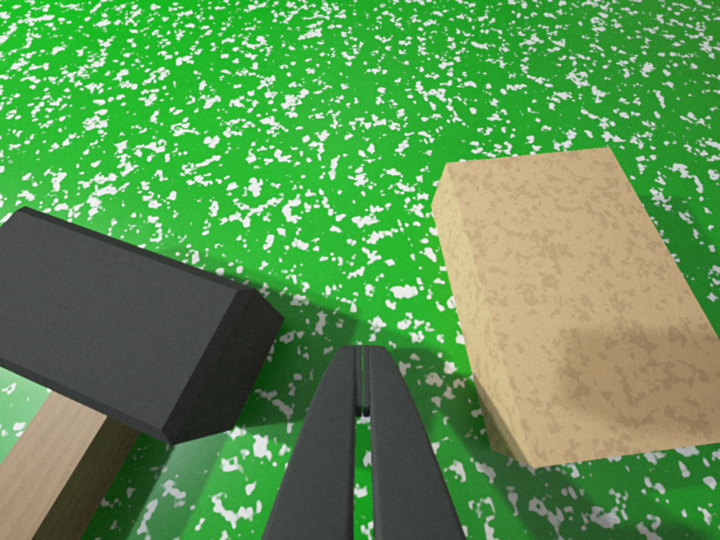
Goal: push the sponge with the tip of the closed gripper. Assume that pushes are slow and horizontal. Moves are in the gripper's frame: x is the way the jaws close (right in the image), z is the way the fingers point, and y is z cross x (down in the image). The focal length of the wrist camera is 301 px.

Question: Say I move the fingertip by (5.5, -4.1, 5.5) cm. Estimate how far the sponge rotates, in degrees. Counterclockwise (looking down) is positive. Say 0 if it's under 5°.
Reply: -26

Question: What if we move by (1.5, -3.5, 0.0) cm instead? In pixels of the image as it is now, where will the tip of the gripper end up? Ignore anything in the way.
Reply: (414, 260)
